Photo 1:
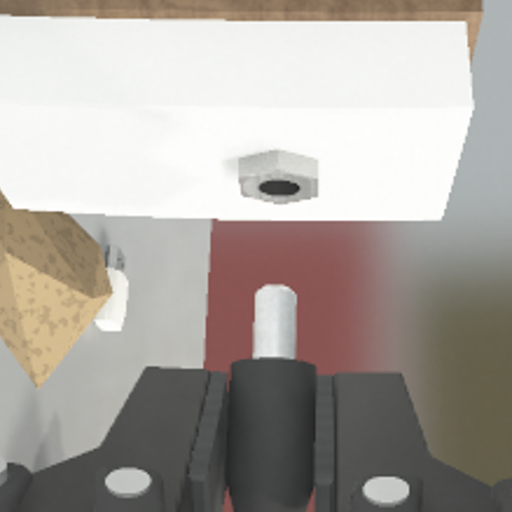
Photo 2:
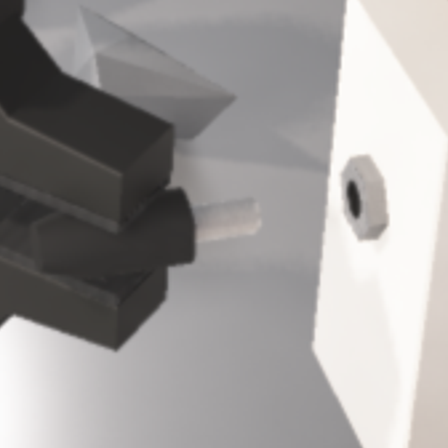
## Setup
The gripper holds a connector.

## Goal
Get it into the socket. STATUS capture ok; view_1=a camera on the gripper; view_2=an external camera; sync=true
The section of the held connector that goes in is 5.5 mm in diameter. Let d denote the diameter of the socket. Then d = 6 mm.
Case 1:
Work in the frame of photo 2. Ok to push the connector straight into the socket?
Yes. It's lined up and straight, so push it straight in.
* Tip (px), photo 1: (276, 289)
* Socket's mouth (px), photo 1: (279, 188)
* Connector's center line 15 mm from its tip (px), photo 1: (272, 396)
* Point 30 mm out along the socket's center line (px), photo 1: (272, 396)
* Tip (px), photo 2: (257, 214)
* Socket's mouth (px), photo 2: (354, 199)
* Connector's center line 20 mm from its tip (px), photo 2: (125, 234)
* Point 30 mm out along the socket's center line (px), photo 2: (159, 229)
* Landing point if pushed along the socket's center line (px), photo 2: (354, 199)
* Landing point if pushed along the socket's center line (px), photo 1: (279, 188)
